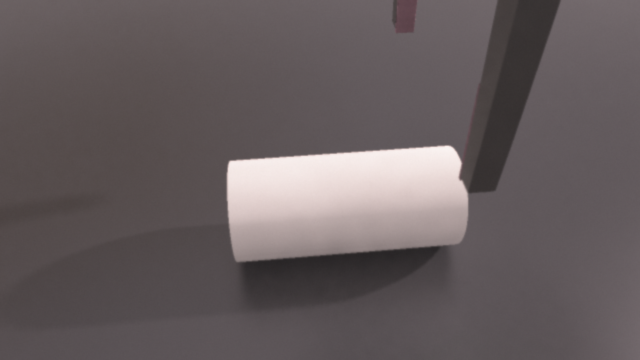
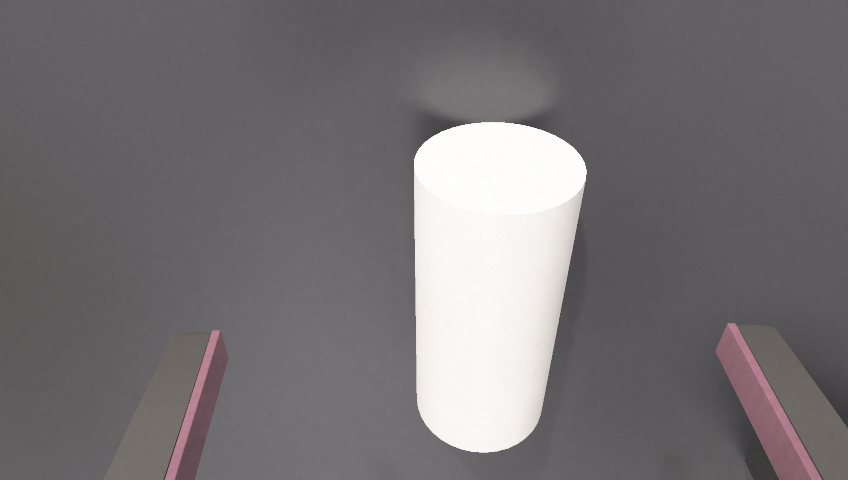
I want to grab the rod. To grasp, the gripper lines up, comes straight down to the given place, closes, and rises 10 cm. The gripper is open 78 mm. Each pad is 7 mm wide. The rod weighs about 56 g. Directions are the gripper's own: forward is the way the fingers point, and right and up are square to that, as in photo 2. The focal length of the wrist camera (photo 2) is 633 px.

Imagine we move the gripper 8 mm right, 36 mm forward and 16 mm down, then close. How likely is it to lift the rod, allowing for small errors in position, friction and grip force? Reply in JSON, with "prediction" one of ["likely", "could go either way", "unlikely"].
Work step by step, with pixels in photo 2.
Open fingertips: (312, 268) and (670, 264)
Their height above the table: 17 mm
Way in: clear.
The fingers overlap it by 16 mm from their tips.
Width at the pads: 32 mm
Once gripped, the pads press on it about 5° from head-on.
Weight: about 56 g
Center of mass: (487, 298), 11 mm horizontally from the middle of where it's gripped
The pads can hold that.
Answer: {"prediction": "likely"}

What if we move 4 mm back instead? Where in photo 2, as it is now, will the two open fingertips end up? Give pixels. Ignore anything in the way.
(219, 362) and (730, 355)

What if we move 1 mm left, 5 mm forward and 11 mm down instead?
(239, 364) and (685, 357)

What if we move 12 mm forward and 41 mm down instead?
(275, 428) and (640, 422)

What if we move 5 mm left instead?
(194, 343) and (691, 336)
